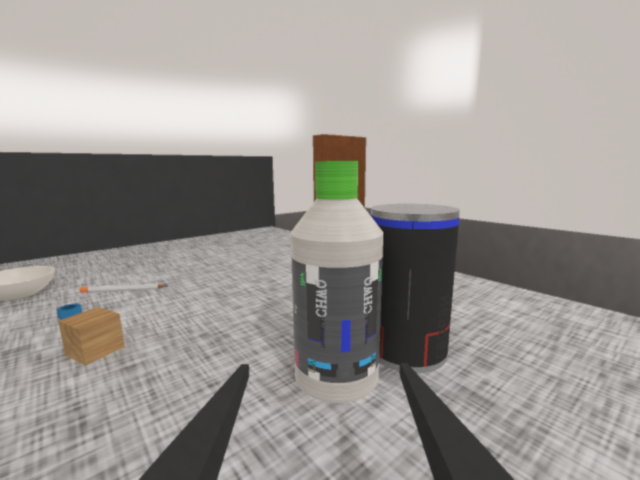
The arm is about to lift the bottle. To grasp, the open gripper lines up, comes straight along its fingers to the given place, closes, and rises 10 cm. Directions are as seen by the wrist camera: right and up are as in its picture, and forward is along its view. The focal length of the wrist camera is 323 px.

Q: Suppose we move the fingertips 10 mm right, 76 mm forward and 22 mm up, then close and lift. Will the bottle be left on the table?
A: No
